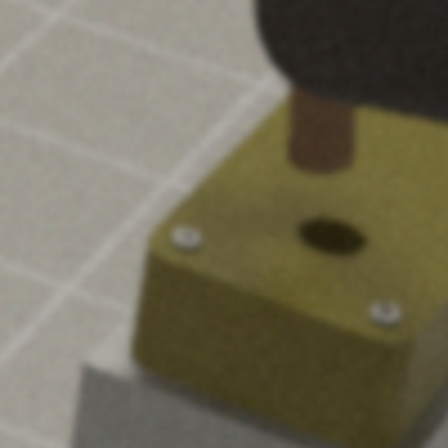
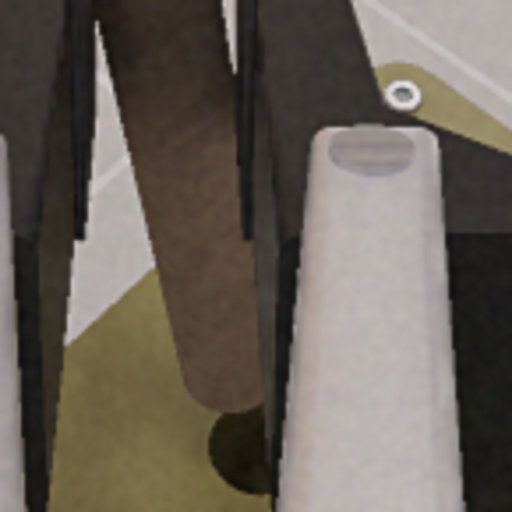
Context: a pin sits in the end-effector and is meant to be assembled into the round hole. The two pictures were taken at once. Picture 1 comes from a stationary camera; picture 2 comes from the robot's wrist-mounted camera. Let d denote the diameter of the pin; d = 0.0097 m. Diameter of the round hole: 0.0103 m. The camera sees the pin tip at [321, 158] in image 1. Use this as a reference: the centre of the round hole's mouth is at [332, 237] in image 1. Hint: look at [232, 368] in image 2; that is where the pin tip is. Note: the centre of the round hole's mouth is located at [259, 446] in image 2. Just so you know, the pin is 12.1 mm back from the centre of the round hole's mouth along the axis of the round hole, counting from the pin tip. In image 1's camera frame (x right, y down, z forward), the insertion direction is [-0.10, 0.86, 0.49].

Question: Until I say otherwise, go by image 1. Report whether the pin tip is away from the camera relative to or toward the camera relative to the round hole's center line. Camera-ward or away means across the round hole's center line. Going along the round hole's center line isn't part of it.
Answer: away
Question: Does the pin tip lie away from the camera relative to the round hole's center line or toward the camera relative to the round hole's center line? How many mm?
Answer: away, 0.9 mm
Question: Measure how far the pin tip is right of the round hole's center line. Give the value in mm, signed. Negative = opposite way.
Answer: -3.7
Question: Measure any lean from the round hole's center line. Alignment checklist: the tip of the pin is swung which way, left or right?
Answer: right
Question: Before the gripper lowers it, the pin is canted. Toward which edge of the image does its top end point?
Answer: Left
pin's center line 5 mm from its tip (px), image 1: [321, 128]
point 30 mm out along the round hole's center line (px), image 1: [367, 60]
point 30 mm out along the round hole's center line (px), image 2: [270, 300]
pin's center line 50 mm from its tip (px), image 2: [161, 19]
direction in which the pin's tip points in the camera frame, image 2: [0.13, 0.68, 0.72]
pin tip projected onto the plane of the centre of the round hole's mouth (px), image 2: [229, 423]
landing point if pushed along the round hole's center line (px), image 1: [307, 228]
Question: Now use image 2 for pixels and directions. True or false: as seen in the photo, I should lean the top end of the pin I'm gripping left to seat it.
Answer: False
